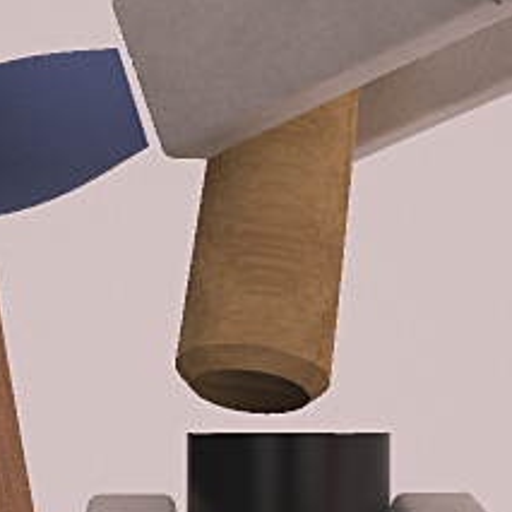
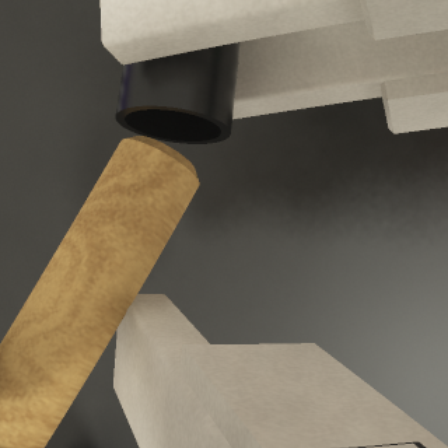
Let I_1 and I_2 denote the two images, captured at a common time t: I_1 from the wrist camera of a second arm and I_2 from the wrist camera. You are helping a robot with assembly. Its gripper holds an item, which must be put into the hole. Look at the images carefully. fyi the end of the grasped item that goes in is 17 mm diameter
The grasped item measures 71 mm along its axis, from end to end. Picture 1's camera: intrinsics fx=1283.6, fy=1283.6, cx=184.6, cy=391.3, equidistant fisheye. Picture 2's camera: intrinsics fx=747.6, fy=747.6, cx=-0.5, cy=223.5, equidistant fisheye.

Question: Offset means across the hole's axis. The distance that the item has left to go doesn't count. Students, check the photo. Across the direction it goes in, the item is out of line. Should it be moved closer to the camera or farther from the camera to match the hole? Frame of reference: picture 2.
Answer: Closer
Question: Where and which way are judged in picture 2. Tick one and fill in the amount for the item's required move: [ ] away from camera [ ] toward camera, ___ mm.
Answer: Toward camera, 4.6 mm
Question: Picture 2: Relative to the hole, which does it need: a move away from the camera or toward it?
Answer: toward
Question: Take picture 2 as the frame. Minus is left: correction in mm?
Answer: 0.7 mm
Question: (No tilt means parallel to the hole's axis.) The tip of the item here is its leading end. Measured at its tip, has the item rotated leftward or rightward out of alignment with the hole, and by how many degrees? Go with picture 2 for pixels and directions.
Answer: Rightward, 21°
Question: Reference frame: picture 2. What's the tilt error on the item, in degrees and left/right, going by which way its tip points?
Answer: 21° right
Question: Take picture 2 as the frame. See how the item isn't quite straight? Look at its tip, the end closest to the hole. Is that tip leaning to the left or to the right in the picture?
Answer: Right
